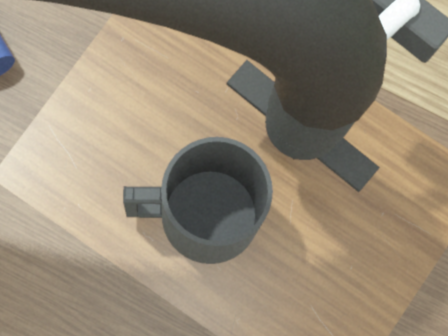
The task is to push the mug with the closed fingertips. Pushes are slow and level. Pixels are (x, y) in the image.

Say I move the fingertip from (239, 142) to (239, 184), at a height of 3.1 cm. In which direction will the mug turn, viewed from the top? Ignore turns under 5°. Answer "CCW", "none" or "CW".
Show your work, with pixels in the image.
In the image, it goes mostly down.
The center of mass is at (204, 206).
The push's line passes right of the center of mass.
Pushing down, right of the center of mass, turns it clockwise.
Answer: CW
